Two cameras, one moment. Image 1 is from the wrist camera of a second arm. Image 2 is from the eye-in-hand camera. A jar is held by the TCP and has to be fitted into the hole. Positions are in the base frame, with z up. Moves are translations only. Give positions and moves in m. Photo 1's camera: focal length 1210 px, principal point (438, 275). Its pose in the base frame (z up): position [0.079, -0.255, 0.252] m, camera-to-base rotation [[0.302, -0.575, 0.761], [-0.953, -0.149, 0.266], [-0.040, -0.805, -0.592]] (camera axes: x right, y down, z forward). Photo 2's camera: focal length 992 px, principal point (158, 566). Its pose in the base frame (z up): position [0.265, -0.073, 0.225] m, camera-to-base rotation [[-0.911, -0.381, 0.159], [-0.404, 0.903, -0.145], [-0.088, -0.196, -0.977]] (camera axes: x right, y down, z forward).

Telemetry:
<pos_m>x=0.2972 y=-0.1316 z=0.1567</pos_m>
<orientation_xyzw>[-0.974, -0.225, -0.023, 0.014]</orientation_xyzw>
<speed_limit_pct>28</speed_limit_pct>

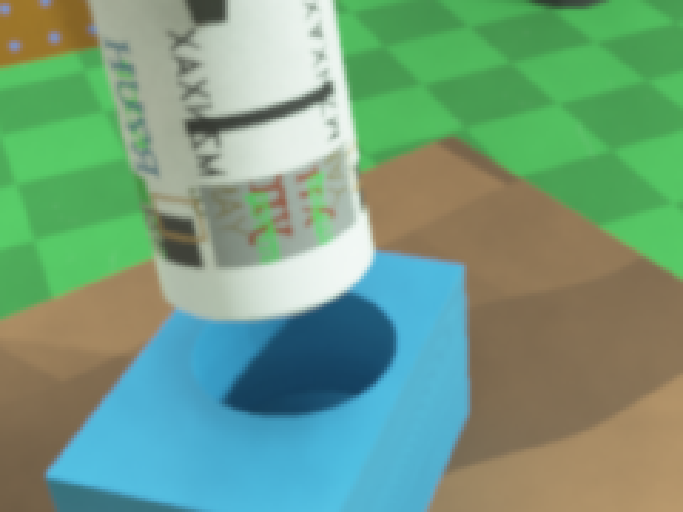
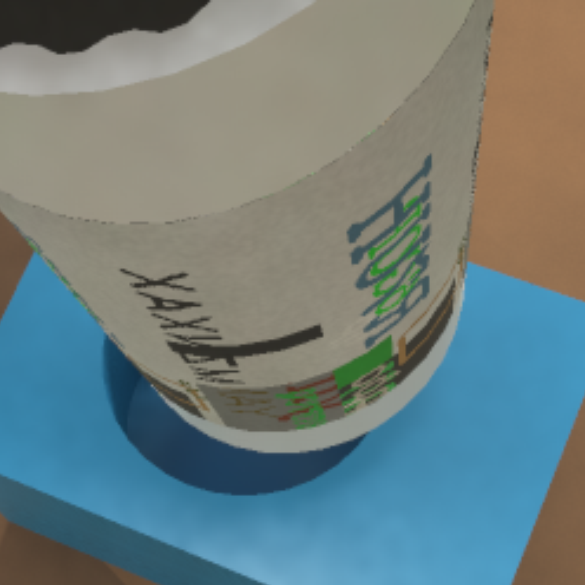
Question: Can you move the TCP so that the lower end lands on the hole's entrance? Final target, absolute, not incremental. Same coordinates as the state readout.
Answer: x=0.3049 y=-0.1315 z=0.1280

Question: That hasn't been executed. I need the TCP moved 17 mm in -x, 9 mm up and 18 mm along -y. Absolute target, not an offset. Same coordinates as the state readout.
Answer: x=0.2802 y=-0.1496 z=0.1657
